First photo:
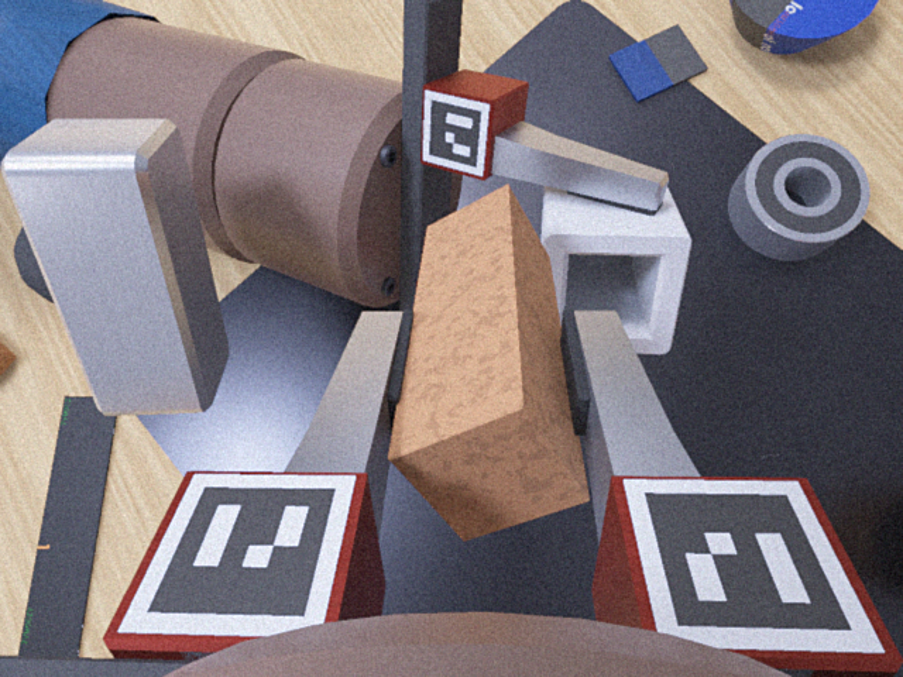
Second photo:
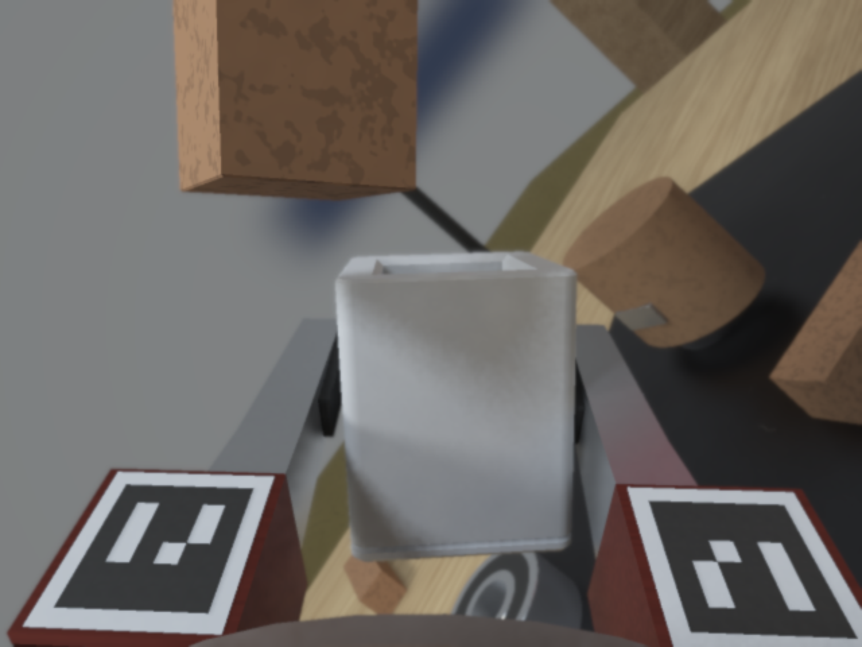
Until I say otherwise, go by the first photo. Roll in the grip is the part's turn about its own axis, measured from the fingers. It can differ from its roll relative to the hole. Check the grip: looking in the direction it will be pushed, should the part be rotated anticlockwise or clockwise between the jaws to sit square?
It should be rotated clockwise between the jaws.
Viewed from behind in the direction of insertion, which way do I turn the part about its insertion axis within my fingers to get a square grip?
Clockwise
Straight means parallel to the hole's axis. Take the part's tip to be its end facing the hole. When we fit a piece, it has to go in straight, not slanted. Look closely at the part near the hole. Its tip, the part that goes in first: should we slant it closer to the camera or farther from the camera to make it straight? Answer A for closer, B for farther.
B
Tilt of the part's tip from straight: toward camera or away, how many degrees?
Toward, 3°
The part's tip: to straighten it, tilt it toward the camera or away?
Away, by 3°.
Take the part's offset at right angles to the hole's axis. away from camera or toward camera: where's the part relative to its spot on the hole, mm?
toward camera, 18 mm
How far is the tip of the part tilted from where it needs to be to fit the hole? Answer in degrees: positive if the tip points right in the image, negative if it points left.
-4°
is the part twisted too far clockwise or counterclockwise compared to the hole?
counterclockwise
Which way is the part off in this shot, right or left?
It's off to the left.
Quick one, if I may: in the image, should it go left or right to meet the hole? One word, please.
right
